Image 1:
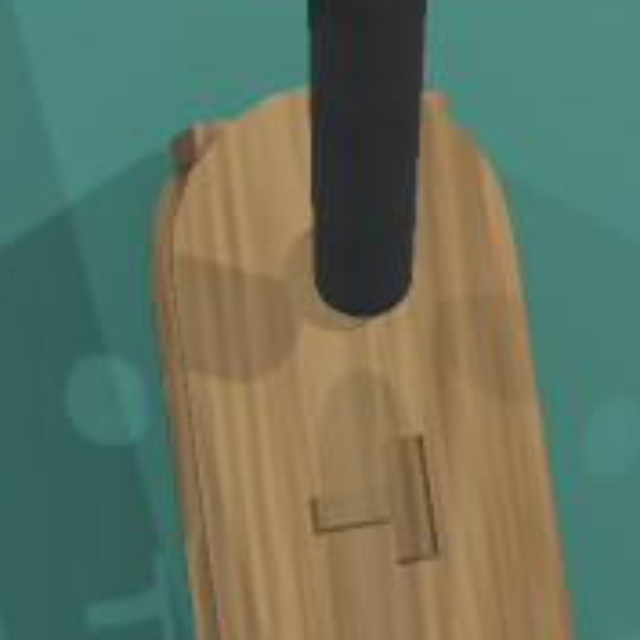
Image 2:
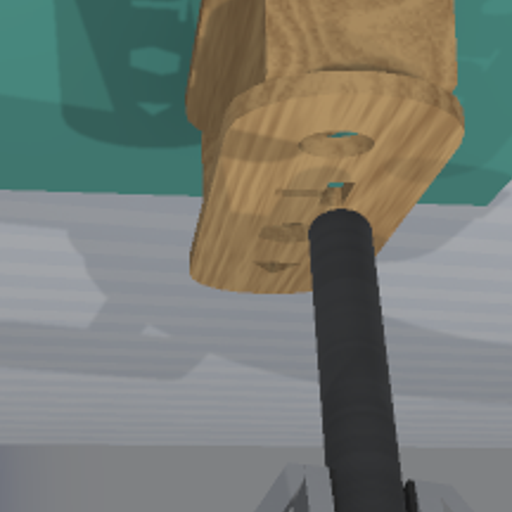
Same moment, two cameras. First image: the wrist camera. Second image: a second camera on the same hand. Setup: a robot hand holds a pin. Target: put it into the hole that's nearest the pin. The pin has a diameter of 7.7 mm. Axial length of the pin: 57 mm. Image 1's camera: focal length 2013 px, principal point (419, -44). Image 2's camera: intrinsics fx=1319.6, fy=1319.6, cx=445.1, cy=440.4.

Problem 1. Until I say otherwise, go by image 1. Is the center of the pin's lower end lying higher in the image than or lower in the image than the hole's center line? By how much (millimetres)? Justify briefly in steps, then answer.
Tip at (362, 274), hole at (339, 275)
Gap along the axis ≈ 11.2 mm
Pushed straight in, it lands at (339, 273)
Its miss has a component of 2.2 px toward the top of the picture
Scale that way ≈ 12.13 px/mm
Offset = 2.2 / 12.13 = 0.2 mm
So: 0.2 mm higher
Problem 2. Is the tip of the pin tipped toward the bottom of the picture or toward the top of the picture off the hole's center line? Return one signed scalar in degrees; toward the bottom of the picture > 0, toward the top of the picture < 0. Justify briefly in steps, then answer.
Tip at (362, 274)
30 mm back along its center line: (366, 38)
If it were straight, that would be at (445, 279)
The difference has a component of 244.0 px toward the top of the picture
At about 15.43 px/mm, that's 244.0 / 15.43 = 15.8 mm
Its back end leans asin(15.8 / 30) = 32° that way, so its tip points toward the bottom of the picture
So: 32
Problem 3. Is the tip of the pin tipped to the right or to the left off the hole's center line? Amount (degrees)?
8° right
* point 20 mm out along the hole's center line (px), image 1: (383, 278)
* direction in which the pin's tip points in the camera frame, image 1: [-0.03, 0.65, 0.76]
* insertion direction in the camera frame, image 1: [-0.20, 0.14, 0.97]
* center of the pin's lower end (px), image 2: (340, 233)
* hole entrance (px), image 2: (336, 144)
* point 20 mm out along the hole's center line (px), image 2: (342, 305)
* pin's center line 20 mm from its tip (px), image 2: (351, 352)
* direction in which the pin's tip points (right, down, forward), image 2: [-0.12, -0.76, 0.64]
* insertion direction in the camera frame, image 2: [-0.05, -0.99, 0.12]
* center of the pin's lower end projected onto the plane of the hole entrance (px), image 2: (336, 144)
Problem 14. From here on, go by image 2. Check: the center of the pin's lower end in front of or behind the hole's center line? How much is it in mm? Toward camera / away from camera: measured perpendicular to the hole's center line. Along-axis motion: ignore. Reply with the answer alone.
0.2 mm in front
